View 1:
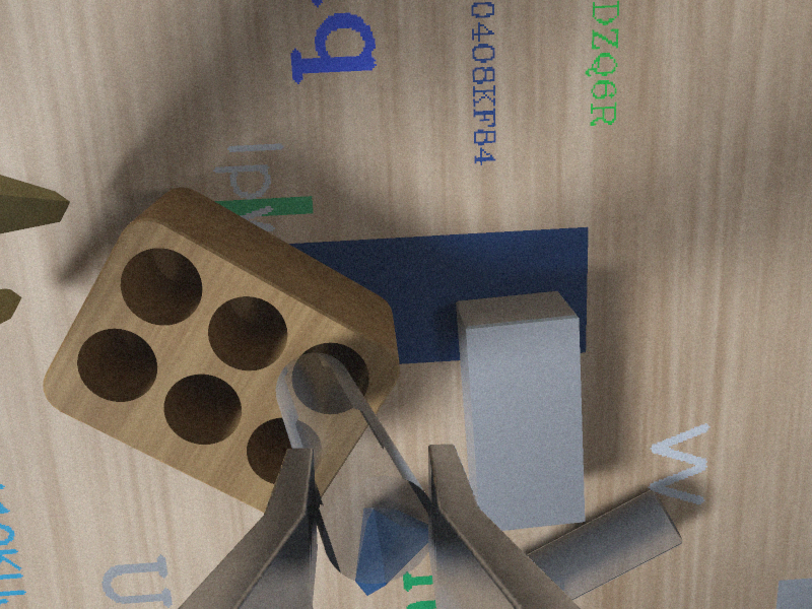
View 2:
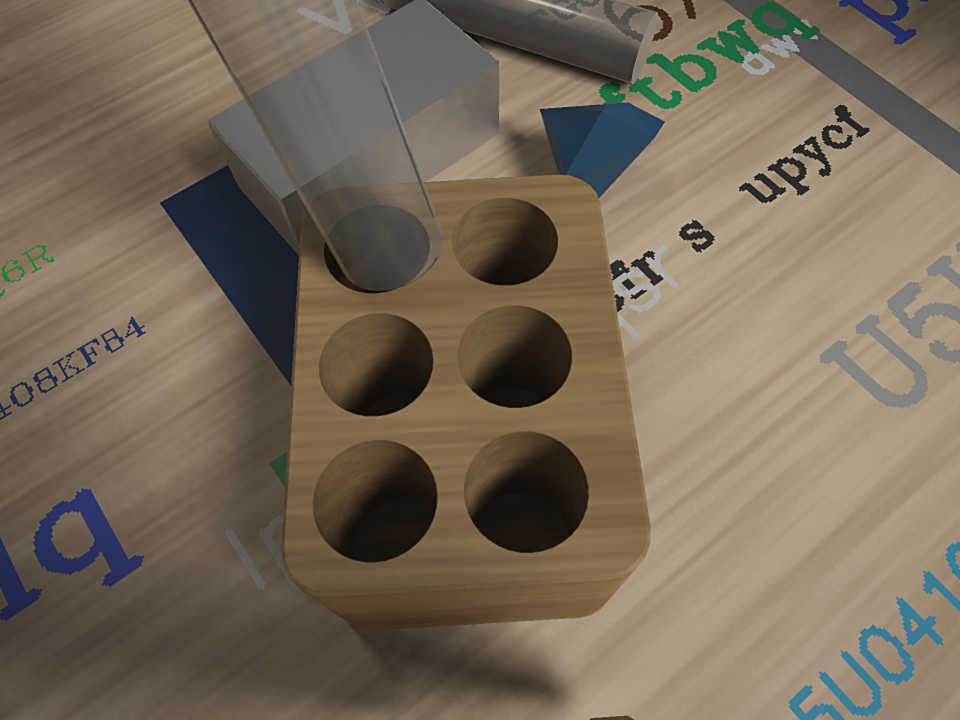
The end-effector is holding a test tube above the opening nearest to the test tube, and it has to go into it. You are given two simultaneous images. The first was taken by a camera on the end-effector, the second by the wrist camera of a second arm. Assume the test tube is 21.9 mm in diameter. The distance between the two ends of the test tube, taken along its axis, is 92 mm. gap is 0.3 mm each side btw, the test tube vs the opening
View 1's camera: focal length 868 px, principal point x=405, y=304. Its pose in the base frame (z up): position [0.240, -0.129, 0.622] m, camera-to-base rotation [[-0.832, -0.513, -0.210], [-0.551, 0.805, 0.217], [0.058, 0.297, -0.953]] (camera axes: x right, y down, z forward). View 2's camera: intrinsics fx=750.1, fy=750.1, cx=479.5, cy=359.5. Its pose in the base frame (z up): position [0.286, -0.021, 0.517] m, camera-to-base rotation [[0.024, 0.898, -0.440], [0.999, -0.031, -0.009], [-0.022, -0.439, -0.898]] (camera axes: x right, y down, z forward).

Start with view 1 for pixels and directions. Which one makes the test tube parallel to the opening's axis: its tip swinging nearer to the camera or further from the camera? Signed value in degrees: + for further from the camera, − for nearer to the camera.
-6.5

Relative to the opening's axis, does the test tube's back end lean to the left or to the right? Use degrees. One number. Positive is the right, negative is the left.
9.9

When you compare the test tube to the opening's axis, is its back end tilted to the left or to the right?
right

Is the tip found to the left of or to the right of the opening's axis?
left

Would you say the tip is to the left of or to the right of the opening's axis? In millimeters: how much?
4.7 mm left

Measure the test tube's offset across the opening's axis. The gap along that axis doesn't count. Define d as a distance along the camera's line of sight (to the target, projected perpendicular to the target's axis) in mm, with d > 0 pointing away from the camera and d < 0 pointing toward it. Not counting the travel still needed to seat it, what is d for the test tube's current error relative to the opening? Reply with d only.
1.9

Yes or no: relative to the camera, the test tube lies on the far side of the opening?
Yes
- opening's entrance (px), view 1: x=330, y=379
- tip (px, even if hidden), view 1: x=313, y=388
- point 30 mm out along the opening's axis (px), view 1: x=327, y=422
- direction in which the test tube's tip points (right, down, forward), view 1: [-0.24, -0.20, 0.95]
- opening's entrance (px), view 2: x=376, y=247
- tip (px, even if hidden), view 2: x=392, y=250
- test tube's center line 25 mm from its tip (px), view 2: x=350, y=161
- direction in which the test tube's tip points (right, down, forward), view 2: [0.20, 0.52, 0.83]
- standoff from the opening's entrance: 3.5 mm
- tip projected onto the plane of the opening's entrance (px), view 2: x=394, y=260
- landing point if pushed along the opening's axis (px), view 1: x=314, y=383

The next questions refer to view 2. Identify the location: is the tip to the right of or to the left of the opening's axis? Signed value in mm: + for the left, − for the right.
-3.0

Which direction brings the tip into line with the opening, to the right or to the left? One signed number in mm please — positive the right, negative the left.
-3.0

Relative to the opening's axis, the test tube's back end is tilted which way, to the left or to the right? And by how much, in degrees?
8.6 degrees left

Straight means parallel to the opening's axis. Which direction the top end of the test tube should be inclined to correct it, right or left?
It should be inclined to the right.
